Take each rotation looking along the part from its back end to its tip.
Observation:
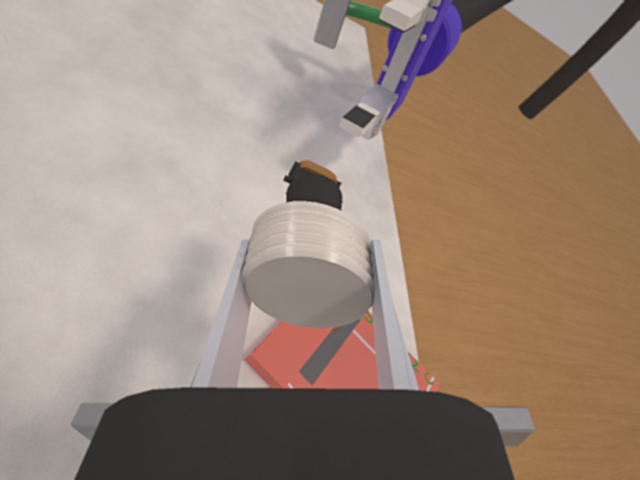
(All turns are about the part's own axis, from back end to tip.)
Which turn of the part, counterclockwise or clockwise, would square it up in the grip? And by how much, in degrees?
Counterclockwise, 29°
